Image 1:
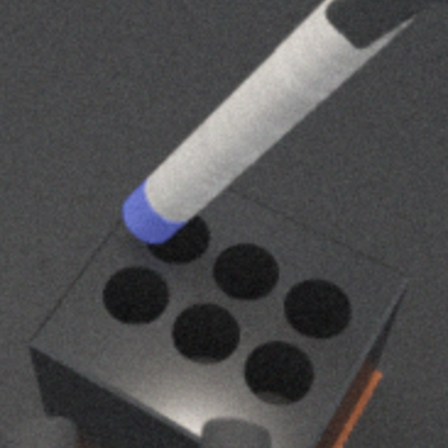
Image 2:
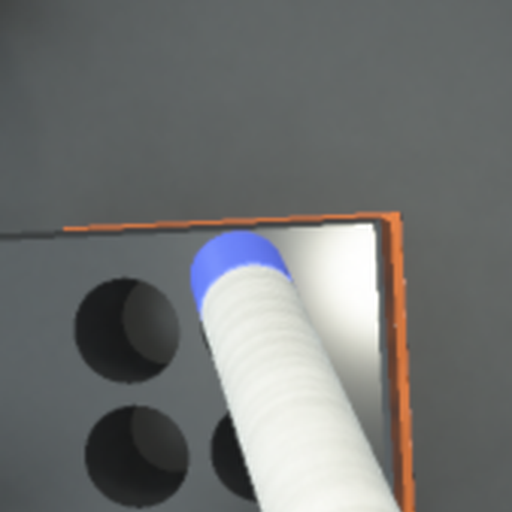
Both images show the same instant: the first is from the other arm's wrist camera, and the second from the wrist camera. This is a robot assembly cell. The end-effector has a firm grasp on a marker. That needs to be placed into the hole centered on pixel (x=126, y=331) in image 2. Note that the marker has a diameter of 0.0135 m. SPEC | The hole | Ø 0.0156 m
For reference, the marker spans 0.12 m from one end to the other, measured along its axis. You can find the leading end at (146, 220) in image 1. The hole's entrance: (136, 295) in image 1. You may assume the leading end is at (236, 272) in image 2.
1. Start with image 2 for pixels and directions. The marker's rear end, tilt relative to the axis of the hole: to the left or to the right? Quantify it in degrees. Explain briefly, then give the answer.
Leading end at (236, 272)
50 mm back along its center line: (312, 468)
If it were straight, that would be at (164, 284)
The difference has a component of 135.1 px to the right
At about 9.34 px/mm, that's 135.1 / 9.34 = 14.5 mm
Its rear end leans asin(14.5 / 50) = 17° that way, so its leading end points to the left
Answer: right, 17°
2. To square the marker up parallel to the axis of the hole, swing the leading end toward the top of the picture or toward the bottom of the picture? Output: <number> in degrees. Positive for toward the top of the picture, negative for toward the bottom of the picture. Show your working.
Leading end at (236, 272)
50 mm back along its center line: (312, 468)
If it were straight, that would be at (164, 284)
The difference has a component of 190.7 px toward the bottom of the picture
At about 9.29 px/mm, that's 190.7 / 9.29 = 20.5 mm
Its rear end leans asin(20.5 / 50) = 24° that way, so its leading end points toward the top of the picture
Answer: -24
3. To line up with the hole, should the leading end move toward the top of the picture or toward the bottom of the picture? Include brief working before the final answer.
Leading end at (236, 272), hole at (126, 331)
Gap along the axis ≈ 3.0 mm
Pushed straight in, it lands at (240, 272)
Its miss has a component of 59.3 px toward the top of the picture
Scale that way ≈ 6.87 px/mm
Offset = 59.3 / 6.87 = 8.6 mm
Answer: down
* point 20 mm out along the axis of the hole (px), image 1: (133, 252)
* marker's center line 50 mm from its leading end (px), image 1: (264, 108)
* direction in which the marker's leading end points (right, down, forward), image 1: [-0.48, 0.47, 0.74]
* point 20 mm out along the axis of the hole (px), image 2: (90, 342)
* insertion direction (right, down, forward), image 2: [0.00, -0.15, 0.99]
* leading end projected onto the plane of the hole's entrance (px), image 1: (146, 226)
